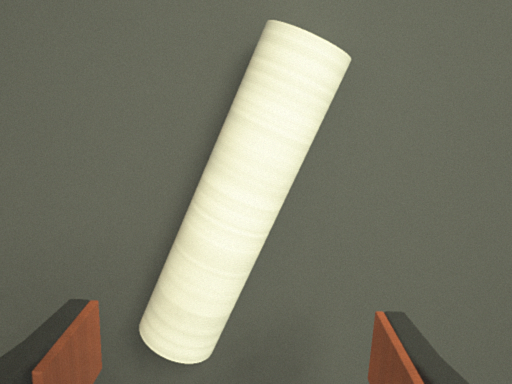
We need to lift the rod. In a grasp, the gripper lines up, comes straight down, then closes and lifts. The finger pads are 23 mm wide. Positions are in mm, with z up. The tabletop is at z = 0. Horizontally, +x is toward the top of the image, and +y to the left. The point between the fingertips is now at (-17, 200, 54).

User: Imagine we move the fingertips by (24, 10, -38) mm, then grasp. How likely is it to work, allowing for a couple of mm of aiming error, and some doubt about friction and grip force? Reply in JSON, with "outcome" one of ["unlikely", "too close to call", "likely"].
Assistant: {"outcome": "too close to call"}

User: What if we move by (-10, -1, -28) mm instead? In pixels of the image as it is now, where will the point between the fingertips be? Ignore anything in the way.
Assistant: (243, 319)
